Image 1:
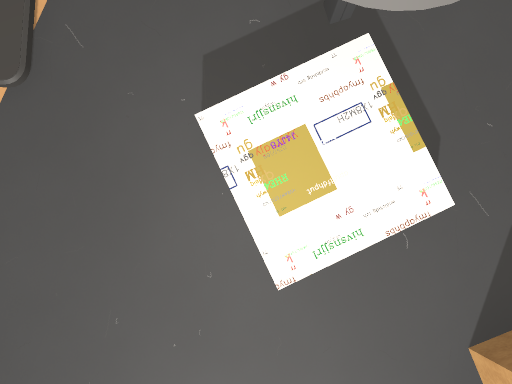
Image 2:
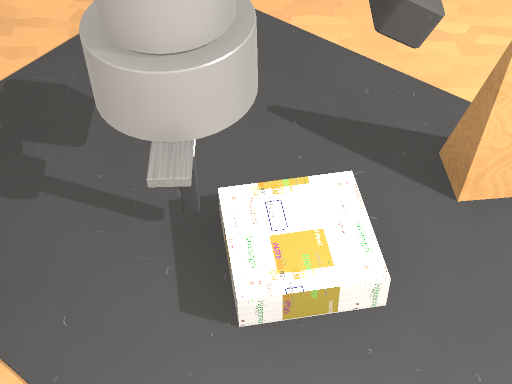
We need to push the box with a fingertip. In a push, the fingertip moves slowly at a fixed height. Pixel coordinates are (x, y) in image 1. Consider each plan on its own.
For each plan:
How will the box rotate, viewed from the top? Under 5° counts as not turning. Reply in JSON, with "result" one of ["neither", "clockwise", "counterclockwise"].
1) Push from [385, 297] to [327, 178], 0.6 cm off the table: {"result": "neither"}
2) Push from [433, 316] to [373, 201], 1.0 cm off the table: {"result": "counterclockwise"}
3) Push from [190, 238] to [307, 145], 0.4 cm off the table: {"result": "clockwise"}
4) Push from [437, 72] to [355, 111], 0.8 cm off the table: {"result": "counterclockwise"}
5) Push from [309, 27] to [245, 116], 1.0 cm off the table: {"result": "counterclockwise"}
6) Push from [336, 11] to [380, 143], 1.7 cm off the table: {"result": "clockwise"}
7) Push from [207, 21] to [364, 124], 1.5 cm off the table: {"result": "clockwise"}
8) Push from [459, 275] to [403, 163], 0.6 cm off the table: {"result": "counterclockwise"}
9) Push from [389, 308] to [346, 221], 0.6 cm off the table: {"result": "neither"}
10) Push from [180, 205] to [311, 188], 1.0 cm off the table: {"result": "counterclockwise"}
